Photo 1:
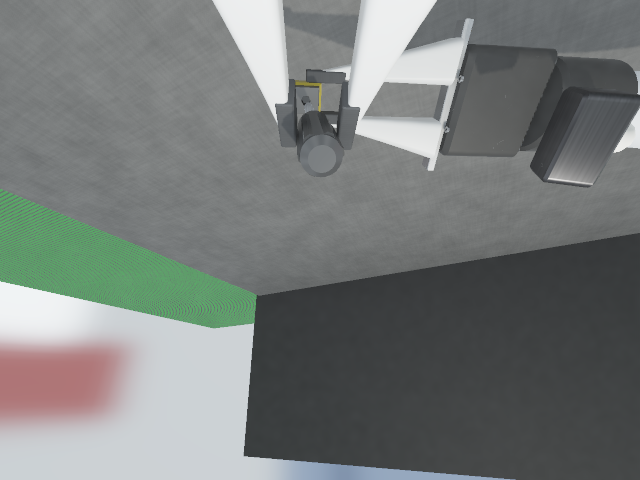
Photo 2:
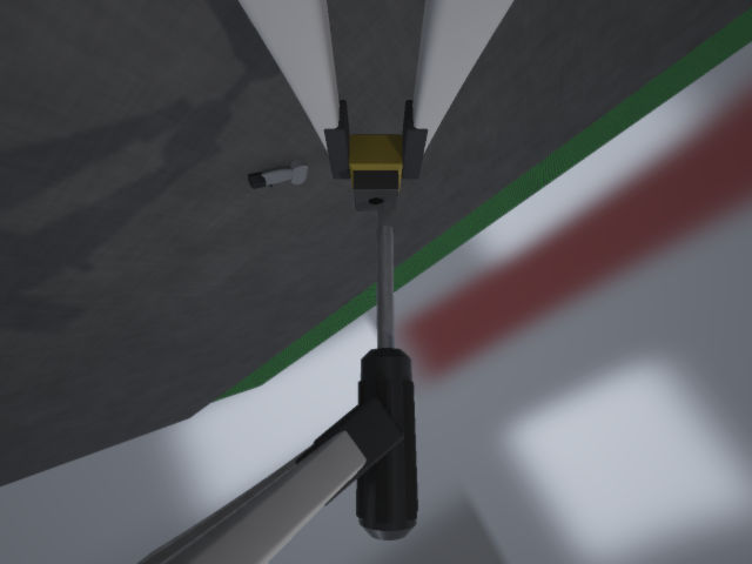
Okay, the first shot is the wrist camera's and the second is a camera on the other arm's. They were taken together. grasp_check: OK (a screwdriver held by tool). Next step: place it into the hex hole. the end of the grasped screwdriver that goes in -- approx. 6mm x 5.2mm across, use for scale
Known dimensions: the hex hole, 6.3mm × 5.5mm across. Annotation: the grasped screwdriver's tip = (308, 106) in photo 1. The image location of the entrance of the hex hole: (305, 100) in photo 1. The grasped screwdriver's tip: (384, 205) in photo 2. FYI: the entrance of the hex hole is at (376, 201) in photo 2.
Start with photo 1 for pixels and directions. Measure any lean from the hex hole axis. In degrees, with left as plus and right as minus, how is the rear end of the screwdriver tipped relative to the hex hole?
-5°
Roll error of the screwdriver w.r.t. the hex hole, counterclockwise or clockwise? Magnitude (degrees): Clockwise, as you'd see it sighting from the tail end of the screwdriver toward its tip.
1 degree counterclockwise
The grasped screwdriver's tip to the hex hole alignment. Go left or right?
Left
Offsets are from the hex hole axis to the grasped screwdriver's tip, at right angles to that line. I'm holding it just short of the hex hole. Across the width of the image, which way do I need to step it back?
To the left.
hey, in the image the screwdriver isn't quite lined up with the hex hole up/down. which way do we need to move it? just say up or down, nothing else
up
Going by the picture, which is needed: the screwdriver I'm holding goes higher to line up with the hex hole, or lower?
higher
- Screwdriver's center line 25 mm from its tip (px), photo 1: (310, 114)
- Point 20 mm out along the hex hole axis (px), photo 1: (304, 106)
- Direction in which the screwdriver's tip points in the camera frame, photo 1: [-0.08, -0.56, 0.83]
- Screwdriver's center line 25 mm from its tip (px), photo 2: (385, 266)
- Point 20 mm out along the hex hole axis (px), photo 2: (376, 249)
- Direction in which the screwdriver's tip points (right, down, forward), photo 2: [0.00, -0.95, 0.33]
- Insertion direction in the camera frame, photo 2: [0.00, -0.97, 0.25]
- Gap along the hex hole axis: 2.7 mm
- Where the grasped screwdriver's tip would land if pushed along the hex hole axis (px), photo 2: (384, 199)
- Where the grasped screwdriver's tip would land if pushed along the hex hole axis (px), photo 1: (308, 105)
